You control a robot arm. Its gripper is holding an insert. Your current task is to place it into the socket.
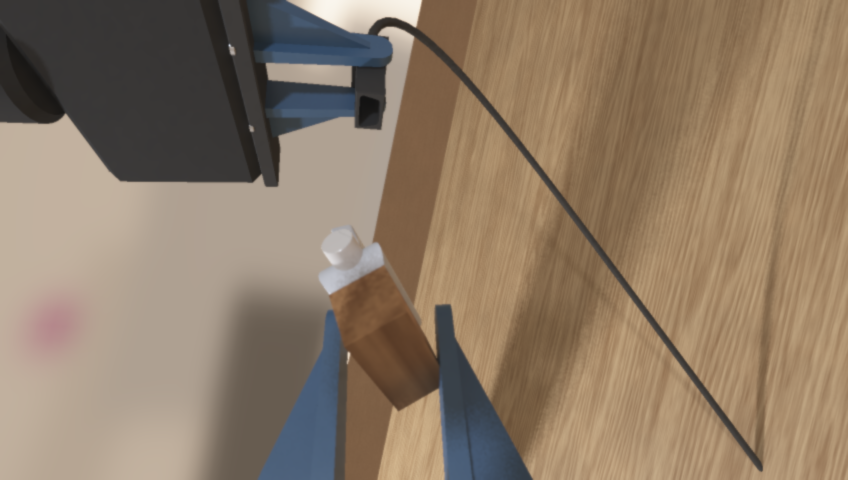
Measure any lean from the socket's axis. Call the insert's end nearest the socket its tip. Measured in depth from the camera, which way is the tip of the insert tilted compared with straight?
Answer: Away from the camera
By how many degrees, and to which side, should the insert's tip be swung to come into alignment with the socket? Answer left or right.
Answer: 15 degrees, right
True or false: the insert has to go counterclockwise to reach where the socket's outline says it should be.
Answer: False.
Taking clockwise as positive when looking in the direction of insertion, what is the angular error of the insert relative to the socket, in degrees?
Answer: -24°
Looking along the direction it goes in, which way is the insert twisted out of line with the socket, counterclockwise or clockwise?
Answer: It's twisted 24° counterclockwise out of line.
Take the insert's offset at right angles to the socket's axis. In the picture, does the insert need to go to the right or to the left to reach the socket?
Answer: It needs to go to the right.
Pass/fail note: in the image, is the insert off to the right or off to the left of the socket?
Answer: Off to the left
